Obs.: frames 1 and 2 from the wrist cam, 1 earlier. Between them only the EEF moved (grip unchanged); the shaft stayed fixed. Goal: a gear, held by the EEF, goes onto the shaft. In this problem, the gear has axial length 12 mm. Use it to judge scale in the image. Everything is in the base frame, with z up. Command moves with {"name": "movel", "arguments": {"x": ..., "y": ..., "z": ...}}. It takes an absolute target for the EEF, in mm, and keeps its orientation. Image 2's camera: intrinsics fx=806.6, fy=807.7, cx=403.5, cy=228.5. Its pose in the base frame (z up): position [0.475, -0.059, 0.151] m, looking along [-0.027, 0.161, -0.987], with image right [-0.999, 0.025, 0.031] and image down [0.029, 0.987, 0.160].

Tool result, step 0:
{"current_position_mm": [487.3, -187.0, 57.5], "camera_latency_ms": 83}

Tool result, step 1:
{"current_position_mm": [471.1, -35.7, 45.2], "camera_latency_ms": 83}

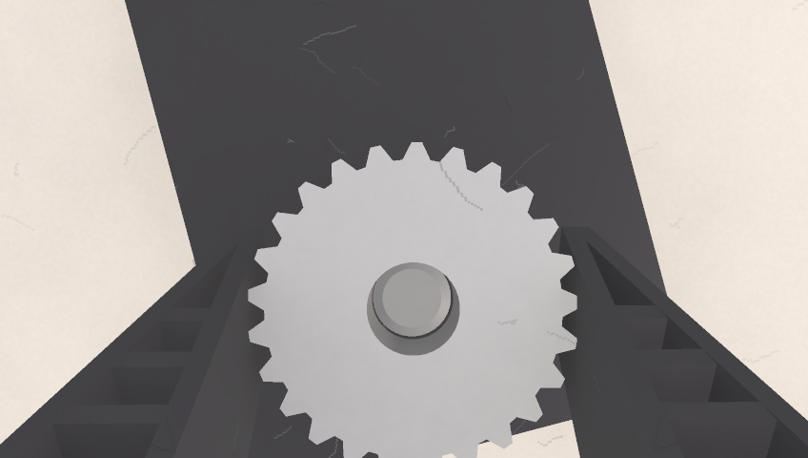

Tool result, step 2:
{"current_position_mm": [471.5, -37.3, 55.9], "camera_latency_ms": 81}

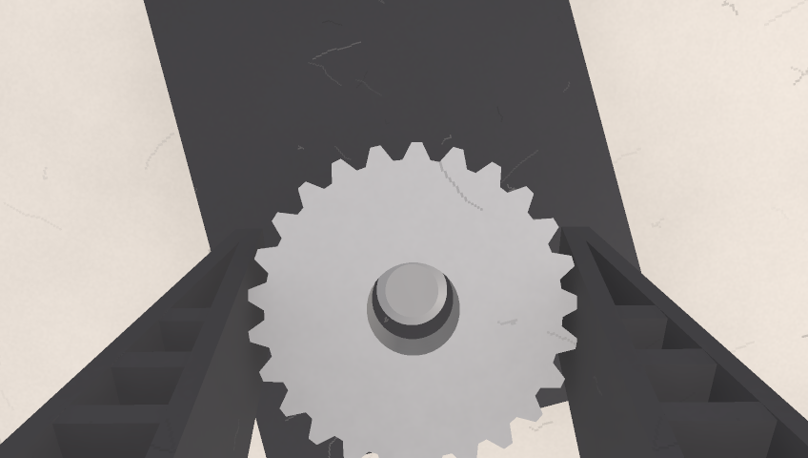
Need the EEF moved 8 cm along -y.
{"name": "movel", "arguments": {"x": 471.5, "y": -117.3, "z": 55.9}}
